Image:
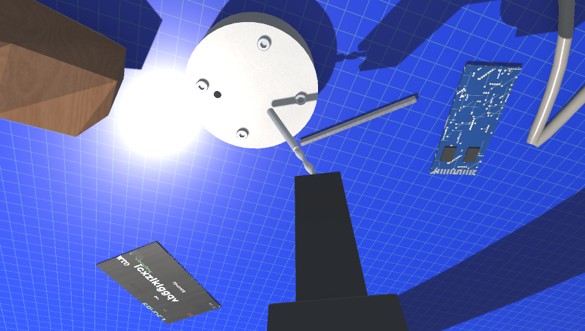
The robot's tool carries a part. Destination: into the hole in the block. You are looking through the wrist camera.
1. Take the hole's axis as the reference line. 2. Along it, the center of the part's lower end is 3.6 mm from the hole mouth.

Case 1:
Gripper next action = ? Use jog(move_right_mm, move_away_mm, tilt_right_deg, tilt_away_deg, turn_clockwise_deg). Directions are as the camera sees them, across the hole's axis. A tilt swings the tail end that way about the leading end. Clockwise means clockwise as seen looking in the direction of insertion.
jog(-24.7, 0.4, -30, -9, 0)
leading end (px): [269, 110]
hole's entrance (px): [217, 94]
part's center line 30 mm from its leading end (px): [300, 154]
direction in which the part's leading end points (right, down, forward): [-0.47, -0.70, 0.54]
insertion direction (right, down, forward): [-0.02, -0.56, 0.83]
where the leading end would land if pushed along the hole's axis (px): [269, 107]
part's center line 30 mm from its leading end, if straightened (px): [267, 143]
